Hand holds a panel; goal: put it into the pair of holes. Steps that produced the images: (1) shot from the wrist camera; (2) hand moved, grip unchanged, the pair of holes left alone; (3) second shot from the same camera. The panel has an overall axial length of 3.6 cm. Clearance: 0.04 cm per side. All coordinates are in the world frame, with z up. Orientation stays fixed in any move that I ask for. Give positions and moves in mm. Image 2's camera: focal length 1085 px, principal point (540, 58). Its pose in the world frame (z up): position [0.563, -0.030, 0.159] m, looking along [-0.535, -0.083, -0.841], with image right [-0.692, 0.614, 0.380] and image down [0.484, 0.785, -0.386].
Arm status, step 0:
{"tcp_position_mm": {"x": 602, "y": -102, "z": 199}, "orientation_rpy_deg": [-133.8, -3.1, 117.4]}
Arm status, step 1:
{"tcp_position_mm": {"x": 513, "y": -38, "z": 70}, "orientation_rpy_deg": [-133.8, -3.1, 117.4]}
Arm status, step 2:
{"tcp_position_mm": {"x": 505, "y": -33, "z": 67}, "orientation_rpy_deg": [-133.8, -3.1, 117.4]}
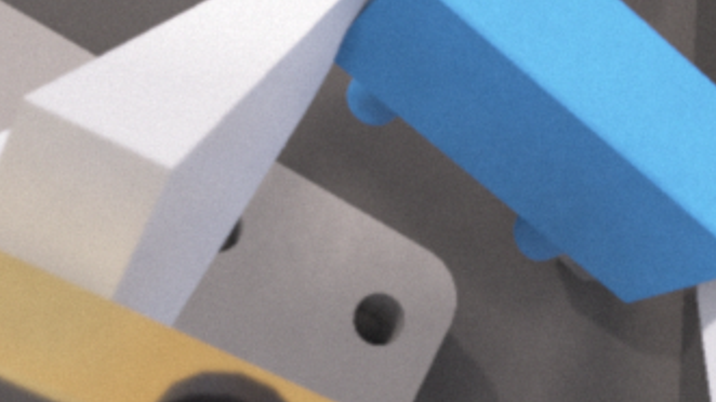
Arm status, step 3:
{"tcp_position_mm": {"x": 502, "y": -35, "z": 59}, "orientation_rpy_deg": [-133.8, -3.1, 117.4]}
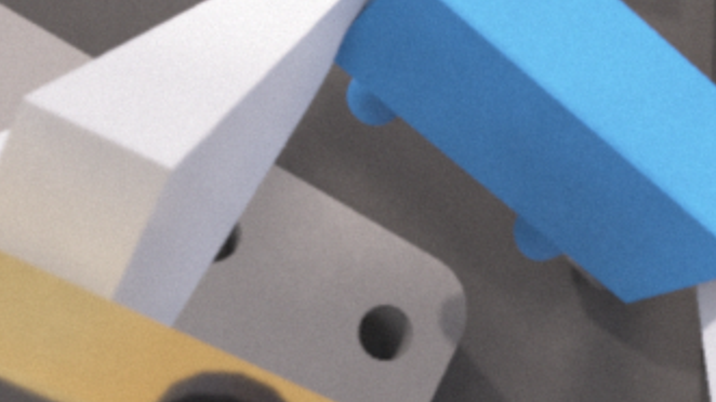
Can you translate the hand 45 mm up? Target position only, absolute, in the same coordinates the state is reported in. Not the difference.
{"x": 502, "y": -35, "z": 104}
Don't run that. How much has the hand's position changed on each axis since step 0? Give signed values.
{"x": -100, "y": 67, "z": -140}
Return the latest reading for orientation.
[-133.8, -3.1, 117.4]
